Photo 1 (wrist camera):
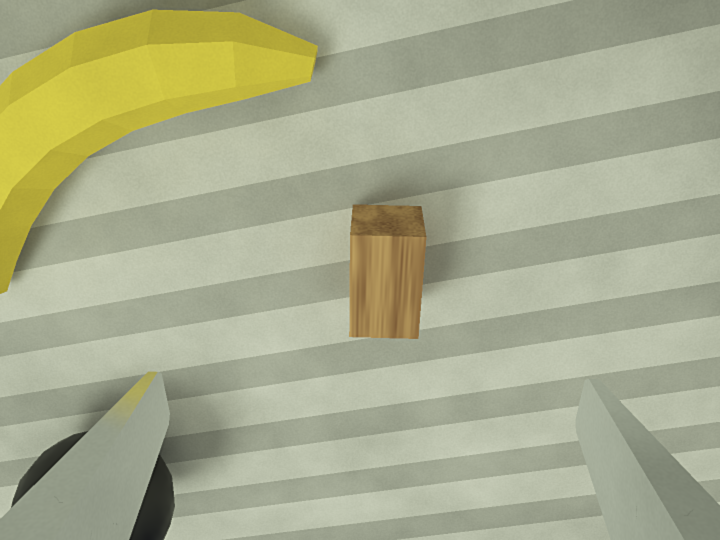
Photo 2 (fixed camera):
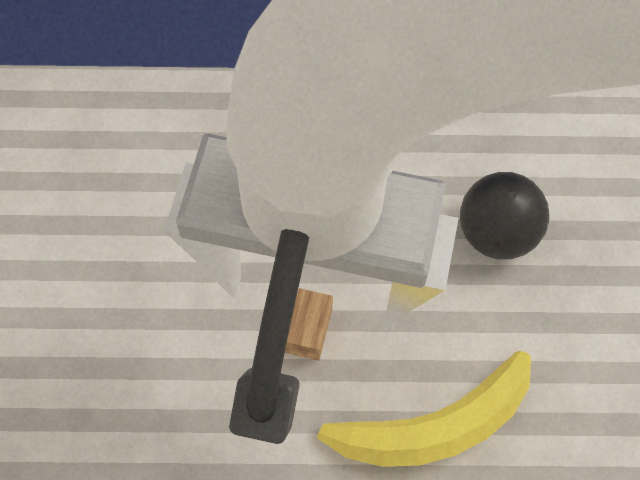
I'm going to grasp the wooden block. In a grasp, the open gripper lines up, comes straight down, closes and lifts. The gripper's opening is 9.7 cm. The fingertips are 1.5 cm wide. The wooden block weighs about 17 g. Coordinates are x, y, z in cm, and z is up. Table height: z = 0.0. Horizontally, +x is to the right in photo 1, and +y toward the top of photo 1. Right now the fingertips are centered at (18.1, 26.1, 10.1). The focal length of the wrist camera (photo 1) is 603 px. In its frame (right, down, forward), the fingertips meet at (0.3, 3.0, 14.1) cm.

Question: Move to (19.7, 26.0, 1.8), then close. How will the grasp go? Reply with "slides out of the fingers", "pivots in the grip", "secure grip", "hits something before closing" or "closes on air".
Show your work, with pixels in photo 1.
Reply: Open fingertips: (280, 238) and (554, 241)
Their height above the table: 1.8 cm
Way in: clear.
The fingers overlap it by 0.8 cm from their tips.
Width at the pads: 2.7 cm
Once gripped, the pads press on it head-on.
Weight: about 17 g
Center of mass: (385, 271), 1.6 cm horizontally from the middle of where it's gripped
The pads can hold that.
Answer: secure grip

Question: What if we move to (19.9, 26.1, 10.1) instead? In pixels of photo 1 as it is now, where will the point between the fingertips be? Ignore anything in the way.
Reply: (447, 399)

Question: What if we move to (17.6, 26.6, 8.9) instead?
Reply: (351, 345)
